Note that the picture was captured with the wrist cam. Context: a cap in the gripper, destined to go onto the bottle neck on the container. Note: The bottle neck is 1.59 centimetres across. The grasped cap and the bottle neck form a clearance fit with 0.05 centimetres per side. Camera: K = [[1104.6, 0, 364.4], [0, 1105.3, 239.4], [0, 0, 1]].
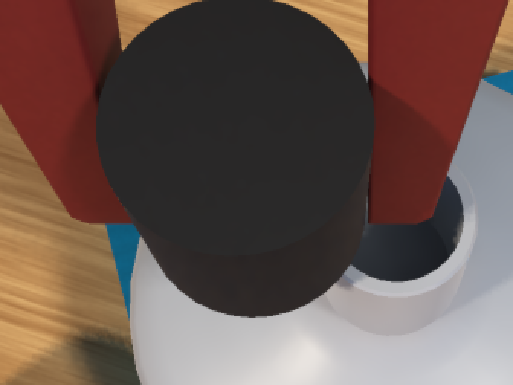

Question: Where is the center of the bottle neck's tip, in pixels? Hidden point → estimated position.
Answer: (396, 215)
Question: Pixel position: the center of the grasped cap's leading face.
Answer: (255, 210)
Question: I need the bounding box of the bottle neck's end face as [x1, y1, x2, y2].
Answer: [314, 139, 478, 296]
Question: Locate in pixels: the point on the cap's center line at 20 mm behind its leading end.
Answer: (238, 132)
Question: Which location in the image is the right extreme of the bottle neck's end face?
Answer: (478, 209)
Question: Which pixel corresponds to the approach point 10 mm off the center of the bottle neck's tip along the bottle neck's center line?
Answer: (400, 181)
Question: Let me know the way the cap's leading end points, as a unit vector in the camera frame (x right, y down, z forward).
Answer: [-0.03, 0.27, 0.96]
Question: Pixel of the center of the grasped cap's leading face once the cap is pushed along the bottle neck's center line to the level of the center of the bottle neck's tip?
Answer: (258, 219)
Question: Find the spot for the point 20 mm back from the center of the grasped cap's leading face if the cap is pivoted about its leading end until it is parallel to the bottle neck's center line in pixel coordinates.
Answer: (232, 129)
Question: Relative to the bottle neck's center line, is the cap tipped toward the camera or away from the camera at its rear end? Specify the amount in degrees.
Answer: toward, 1 degree
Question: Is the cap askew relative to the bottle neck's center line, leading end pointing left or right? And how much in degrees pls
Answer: left, 1 degree
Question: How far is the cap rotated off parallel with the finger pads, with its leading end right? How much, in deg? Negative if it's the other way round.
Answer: -2
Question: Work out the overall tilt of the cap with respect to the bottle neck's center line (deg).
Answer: 1 degree
